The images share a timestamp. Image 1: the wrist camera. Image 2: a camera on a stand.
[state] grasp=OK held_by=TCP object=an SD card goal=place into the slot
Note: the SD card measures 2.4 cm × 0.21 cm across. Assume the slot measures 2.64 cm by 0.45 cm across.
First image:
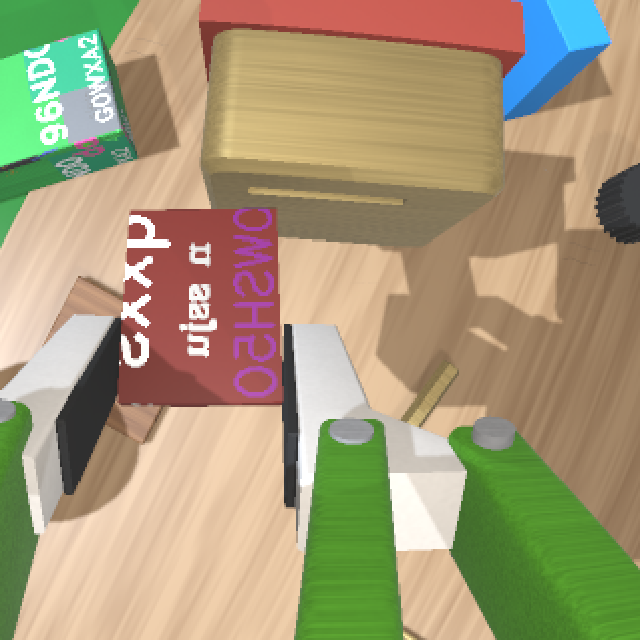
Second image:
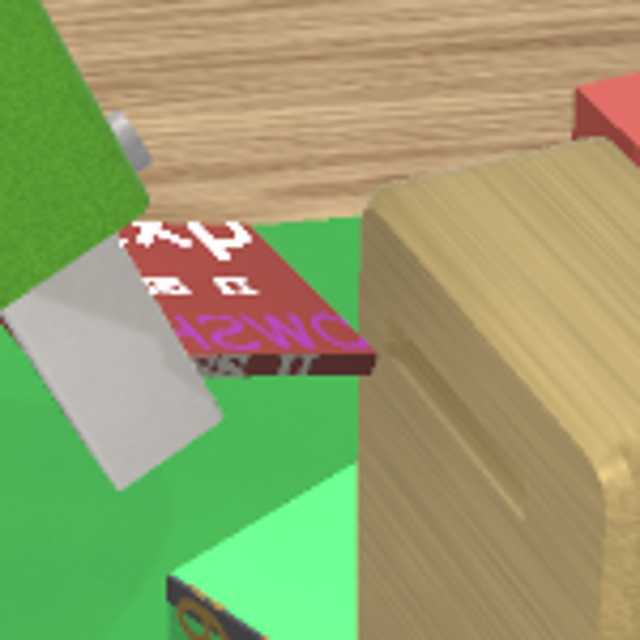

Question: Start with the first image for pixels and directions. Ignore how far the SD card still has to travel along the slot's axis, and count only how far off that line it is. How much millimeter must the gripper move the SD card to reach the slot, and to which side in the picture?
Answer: 20 mm to the right

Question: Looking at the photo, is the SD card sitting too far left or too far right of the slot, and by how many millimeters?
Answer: Too far left, 20 mm

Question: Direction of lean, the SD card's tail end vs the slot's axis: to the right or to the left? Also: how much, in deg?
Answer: 5 degrees right

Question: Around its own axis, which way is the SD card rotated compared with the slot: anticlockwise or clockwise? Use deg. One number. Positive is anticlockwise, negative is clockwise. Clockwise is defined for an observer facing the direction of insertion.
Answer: 1

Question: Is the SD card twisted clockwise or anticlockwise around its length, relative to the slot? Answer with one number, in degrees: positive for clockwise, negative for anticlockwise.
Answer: -1

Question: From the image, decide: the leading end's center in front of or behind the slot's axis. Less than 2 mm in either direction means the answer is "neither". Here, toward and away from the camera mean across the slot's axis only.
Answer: neither

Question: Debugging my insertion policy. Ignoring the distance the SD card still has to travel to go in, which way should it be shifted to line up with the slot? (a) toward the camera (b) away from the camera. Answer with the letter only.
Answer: b

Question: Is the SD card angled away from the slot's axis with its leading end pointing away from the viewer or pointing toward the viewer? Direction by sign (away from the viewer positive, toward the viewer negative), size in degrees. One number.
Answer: 18

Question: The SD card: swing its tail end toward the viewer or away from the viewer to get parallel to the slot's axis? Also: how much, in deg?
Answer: 18 degrees away

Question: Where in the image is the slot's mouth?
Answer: (327, 196)

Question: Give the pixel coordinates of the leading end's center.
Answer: (202, 211)

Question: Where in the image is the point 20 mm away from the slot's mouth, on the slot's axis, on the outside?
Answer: (319, 317)

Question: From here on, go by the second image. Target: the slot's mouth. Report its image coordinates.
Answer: (452, 412)

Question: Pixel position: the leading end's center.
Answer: (309, 296)

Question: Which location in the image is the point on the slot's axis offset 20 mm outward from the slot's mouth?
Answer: (233, 469)

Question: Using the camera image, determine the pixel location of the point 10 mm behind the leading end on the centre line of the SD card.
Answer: (213, 296)

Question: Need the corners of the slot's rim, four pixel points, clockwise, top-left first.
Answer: (386, 310), (524, 477), (522, 521), (386, 353)

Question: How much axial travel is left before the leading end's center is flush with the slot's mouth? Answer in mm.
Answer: 4 mm

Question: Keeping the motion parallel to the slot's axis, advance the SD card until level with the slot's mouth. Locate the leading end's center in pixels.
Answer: (353, 286)

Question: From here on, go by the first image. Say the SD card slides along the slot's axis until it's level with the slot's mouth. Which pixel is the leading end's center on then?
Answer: (205, 186)
